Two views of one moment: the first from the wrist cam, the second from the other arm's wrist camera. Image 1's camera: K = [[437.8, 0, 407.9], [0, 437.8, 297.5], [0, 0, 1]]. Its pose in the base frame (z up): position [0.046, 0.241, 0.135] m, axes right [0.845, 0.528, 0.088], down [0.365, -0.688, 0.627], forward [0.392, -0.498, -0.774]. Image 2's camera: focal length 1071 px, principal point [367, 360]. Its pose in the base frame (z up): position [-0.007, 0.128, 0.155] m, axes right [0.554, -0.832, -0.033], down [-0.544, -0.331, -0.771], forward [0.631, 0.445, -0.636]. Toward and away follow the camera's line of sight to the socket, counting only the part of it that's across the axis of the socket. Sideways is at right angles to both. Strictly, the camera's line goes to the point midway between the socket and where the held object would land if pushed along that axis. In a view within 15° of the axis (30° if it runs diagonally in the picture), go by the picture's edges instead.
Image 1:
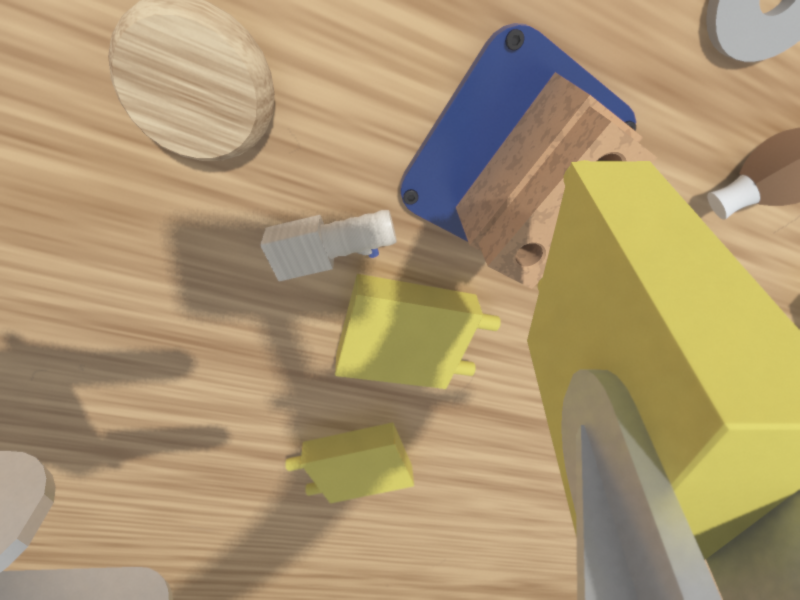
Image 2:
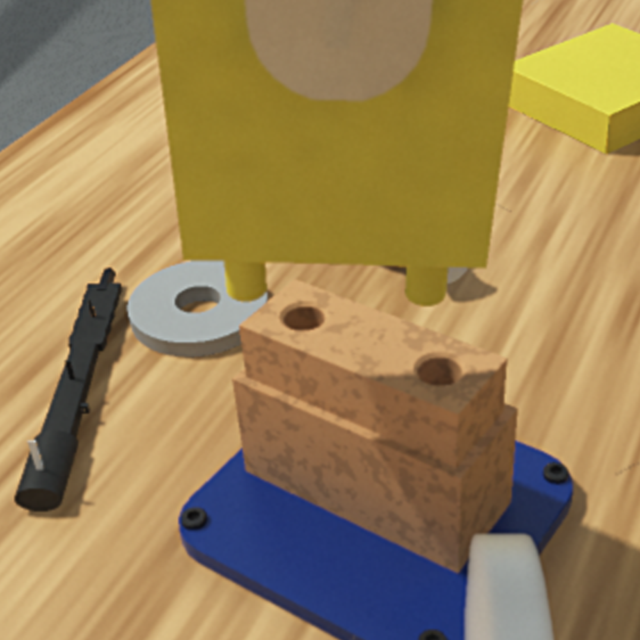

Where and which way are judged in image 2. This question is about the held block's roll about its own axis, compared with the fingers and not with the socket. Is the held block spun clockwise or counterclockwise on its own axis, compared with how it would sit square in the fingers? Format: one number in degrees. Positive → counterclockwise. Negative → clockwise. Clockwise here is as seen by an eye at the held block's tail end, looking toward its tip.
0
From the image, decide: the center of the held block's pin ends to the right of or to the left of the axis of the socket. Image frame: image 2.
left
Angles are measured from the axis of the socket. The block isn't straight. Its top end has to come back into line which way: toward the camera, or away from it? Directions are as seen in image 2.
away
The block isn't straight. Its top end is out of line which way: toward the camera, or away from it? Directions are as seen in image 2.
toward
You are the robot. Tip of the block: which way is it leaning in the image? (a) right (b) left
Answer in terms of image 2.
b
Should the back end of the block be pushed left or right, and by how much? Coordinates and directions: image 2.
Left, 3°
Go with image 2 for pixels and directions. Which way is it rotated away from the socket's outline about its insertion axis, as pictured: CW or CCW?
CCW
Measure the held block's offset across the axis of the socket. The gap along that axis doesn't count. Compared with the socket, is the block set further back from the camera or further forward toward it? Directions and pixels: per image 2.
Further forward
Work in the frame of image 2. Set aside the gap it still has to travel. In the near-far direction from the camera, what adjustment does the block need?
Move it farther from the camera.
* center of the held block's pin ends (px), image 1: [563, 233]
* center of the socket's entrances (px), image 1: [566, 216]
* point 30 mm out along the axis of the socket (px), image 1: [615, 279]
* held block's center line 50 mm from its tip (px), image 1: [643, 416]
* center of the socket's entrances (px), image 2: [369, 341]
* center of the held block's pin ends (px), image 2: [336, 293]
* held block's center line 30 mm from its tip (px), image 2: [337, 146]
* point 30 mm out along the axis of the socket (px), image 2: [364, 203]
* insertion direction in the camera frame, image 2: [0.03, 0.77, 0.64]
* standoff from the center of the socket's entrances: 17 mm
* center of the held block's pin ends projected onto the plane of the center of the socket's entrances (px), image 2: [341, 370]
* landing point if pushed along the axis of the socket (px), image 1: [540, 200]
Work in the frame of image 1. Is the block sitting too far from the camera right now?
No
